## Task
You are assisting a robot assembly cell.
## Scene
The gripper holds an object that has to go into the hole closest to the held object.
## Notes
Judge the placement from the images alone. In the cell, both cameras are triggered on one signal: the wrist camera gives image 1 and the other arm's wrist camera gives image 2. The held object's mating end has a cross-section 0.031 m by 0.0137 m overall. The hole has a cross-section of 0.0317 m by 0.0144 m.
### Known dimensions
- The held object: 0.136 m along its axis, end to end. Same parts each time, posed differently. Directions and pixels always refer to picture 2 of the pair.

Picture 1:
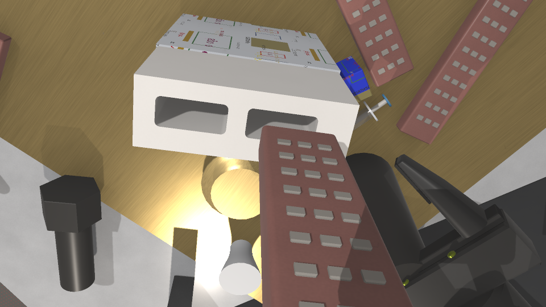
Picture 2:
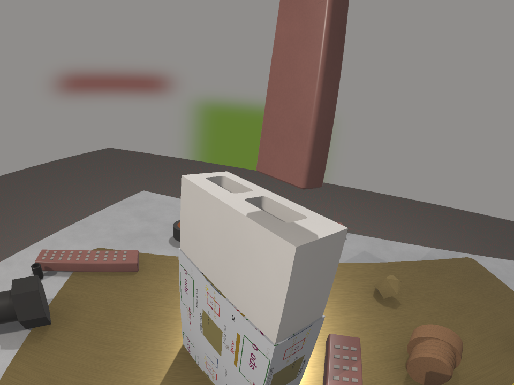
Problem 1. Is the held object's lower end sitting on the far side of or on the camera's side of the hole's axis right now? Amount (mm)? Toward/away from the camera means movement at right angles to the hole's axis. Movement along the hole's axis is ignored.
camera's side, 3.8 mm
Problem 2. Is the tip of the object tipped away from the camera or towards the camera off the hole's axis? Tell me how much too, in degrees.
towards, 2 degrees

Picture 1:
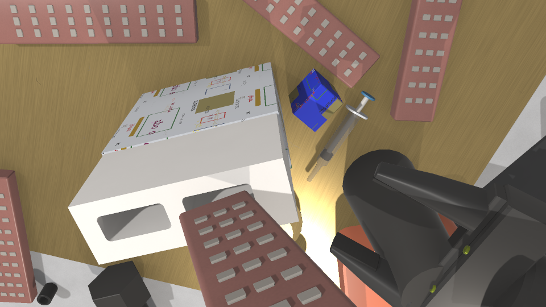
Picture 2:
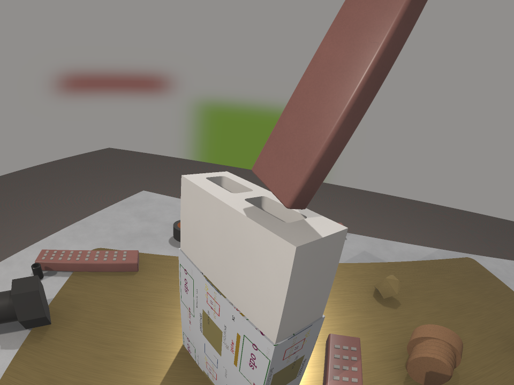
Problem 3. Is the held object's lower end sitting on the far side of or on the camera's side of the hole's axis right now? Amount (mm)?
far side, 0.3 mm
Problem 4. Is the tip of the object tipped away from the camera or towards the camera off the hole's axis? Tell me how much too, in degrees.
away, 5 degrees

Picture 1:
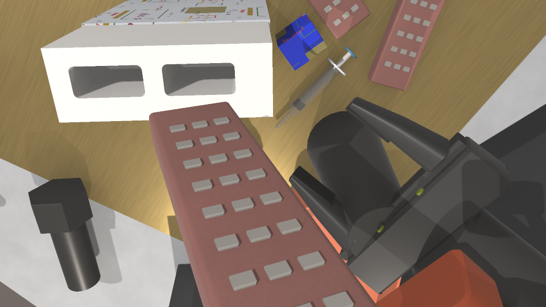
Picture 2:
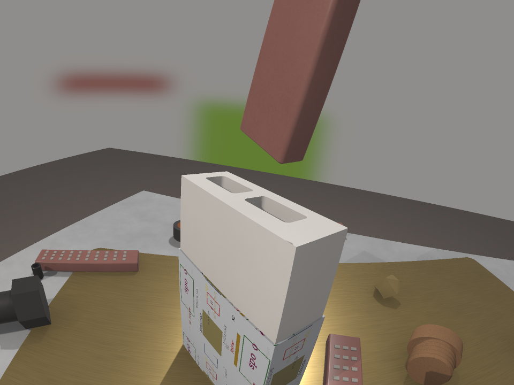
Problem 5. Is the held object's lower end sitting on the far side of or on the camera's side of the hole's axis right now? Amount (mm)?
camera's side, 5.0 mm
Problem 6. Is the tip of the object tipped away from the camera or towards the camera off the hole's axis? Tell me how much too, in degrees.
away, 17 degrees
